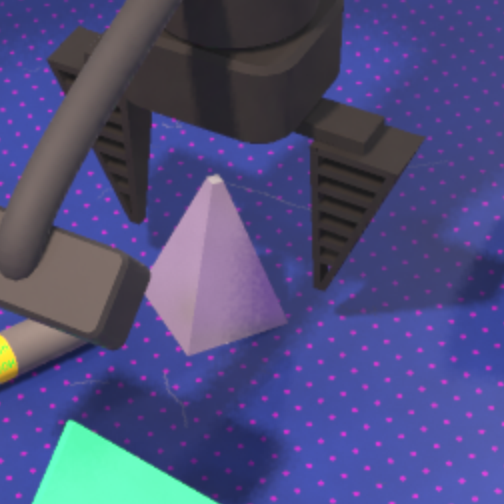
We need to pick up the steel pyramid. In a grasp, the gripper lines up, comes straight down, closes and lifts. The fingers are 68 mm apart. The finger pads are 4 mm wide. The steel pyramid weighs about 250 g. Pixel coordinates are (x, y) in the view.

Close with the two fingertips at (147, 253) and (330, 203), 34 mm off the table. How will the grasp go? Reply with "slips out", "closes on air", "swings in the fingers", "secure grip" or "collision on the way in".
secure grip
